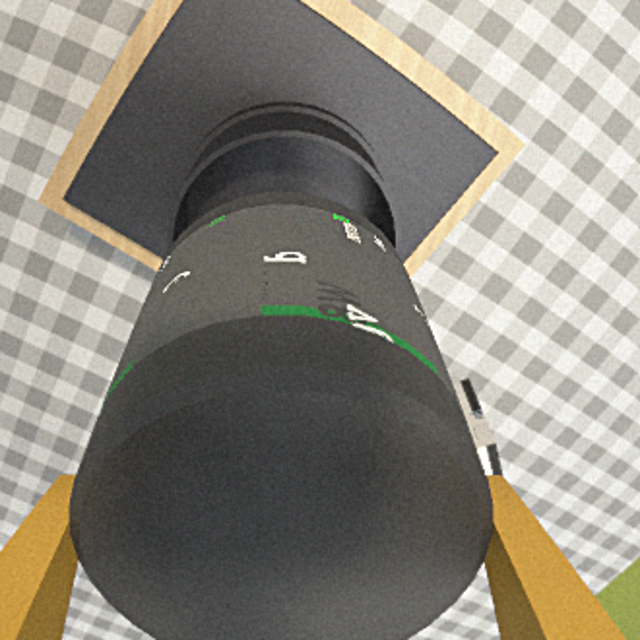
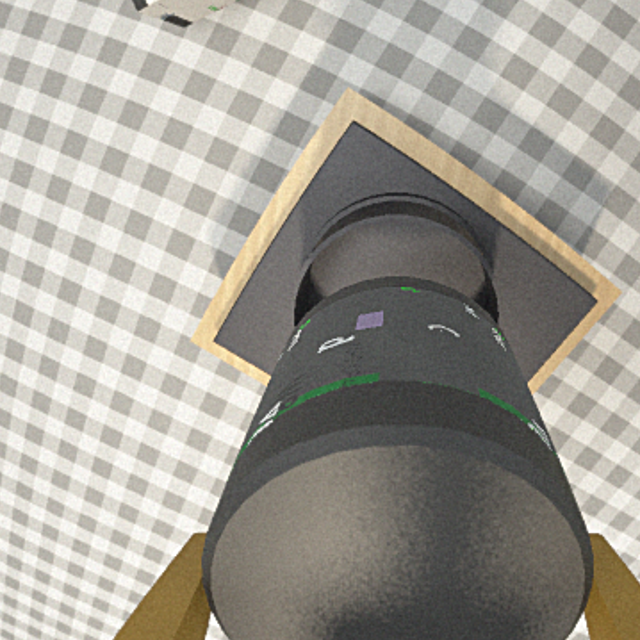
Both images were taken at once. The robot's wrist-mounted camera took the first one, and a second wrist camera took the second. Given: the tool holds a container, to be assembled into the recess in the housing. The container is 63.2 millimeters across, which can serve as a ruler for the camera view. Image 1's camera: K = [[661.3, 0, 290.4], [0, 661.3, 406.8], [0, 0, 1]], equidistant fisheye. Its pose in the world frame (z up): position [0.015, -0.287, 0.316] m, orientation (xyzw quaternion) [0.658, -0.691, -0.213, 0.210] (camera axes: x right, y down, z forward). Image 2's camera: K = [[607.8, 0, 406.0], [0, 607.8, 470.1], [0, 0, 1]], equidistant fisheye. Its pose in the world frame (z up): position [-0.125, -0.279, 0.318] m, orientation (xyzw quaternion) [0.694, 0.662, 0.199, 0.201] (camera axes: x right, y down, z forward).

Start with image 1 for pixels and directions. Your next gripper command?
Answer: It's lined up and straight, so push it straight in.
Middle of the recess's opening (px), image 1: [284, 245]
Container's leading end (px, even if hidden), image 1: [282, 316]
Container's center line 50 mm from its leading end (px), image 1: [281, 444]
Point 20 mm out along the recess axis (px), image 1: [284, 270]
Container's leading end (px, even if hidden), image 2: [397, 391]
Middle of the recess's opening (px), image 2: [396, 321]
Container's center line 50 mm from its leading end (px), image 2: [397, 504]
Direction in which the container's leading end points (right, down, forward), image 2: [-0.01, -0.55, 0.84]
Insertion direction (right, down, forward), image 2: [-0.01, -0.54, 0.84]
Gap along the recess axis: 51.6 mm
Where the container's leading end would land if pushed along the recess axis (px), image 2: [397, 326]
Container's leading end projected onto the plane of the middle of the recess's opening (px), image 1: [282, 240]

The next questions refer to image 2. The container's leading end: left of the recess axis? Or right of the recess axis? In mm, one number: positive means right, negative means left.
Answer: 0.6

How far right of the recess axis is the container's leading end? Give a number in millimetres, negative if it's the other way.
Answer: 0.6
